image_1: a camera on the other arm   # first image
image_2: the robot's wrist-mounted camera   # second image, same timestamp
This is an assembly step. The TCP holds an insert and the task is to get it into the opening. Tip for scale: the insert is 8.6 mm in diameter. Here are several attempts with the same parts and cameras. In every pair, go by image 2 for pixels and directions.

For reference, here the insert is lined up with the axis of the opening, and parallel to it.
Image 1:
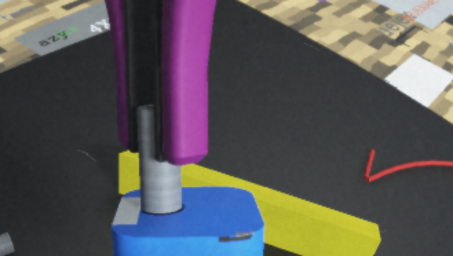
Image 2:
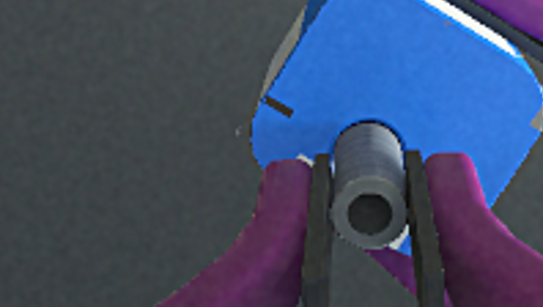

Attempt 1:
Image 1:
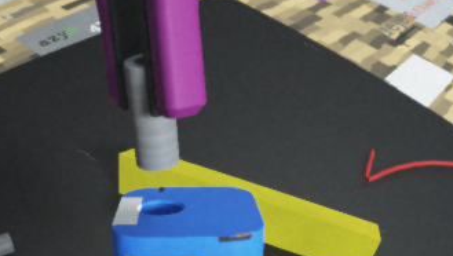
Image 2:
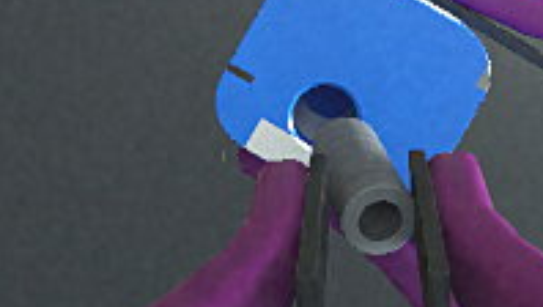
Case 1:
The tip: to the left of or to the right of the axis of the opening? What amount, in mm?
2.9 mm right

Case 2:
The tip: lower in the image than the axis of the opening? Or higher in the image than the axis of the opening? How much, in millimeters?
1.9 mm lower

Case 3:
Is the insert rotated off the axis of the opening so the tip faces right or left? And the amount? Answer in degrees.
12 degrees left
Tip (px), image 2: [344, 149]

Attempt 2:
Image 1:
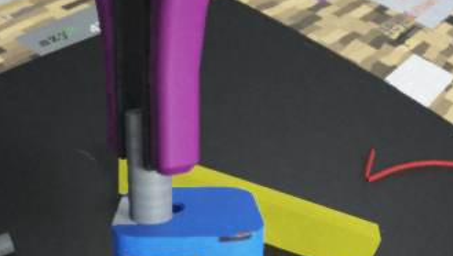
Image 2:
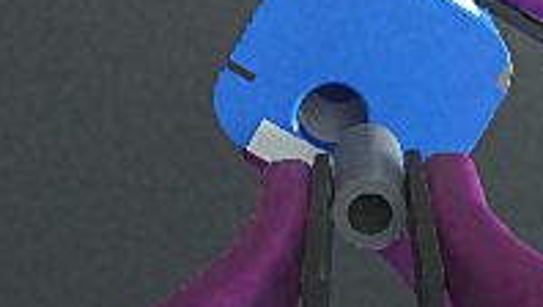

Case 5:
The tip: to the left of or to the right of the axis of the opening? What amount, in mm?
4.9 mm right

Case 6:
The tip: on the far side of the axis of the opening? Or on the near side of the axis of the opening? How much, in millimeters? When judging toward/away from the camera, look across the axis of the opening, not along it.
4.4 mm to the far side

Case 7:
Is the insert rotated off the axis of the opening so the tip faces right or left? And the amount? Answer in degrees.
1 degree left
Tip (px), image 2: [367, 155]
